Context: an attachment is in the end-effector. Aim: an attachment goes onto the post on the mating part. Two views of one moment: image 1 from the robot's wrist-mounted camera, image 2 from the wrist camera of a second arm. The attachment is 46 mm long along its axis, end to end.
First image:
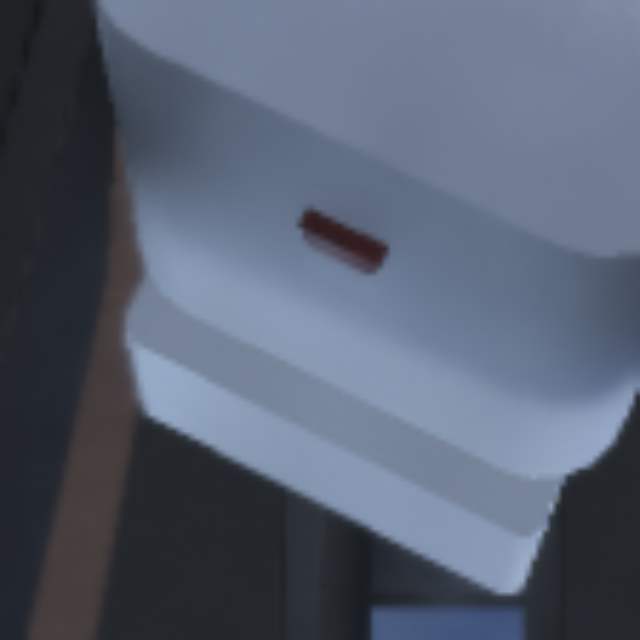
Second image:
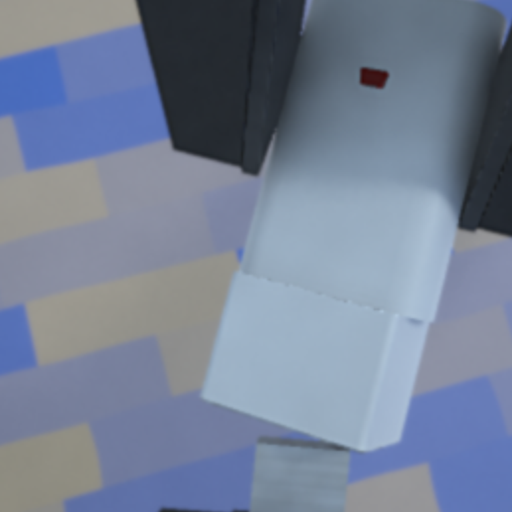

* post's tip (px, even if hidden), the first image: (400, 384)
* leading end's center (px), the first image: (384, 359)
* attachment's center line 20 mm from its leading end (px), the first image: (394, 238)
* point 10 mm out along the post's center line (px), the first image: (369, 335)
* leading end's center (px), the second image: (301, 421)
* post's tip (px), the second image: (303, 443)
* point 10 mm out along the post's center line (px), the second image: (313, 347)
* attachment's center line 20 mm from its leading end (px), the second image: (348, 238)
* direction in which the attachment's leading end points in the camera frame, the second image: [-0.25, 0.97, -0.08]
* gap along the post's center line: 2 mm
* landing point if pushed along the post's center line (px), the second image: (299, 441)
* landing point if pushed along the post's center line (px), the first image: (390, 369)
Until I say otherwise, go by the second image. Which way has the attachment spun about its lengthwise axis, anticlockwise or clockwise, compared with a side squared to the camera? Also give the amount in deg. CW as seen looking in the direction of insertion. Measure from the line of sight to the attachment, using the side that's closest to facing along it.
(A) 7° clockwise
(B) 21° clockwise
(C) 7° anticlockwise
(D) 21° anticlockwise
B
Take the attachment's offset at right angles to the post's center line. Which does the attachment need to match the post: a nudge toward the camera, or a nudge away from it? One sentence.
It needs a nudge toward the camera.
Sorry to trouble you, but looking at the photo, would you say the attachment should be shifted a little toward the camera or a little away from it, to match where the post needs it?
toward
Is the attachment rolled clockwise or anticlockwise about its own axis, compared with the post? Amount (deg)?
clockwise, 22°
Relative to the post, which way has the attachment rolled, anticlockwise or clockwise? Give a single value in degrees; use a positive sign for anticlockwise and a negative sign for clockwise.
-22
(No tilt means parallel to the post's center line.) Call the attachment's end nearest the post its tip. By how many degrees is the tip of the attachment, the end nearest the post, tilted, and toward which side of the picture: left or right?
9° to the left
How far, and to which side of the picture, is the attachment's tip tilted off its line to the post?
9° to the left
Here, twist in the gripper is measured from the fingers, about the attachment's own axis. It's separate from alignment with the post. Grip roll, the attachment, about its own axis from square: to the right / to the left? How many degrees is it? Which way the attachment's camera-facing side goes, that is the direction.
left, 20°
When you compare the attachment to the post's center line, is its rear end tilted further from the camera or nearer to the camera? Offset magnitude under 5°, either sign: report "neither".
neither
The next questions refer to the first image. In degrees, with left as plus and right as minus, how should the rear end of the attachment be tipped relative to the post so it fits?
+9°
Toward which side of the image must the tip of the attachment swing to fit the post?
Right
